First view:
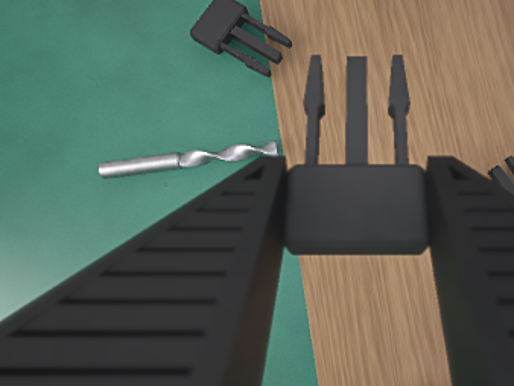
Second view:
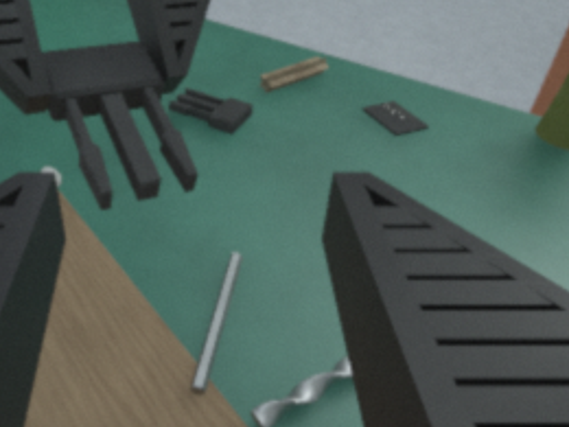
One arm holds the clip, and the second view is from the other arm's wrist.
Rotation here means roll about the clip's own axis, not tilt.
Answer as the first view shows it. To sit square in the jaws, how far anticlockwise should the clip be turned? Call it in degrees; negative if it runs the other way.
0
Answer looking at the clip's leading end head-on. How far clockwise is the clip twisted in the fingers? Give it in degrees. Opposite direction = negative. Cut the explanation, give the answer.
0
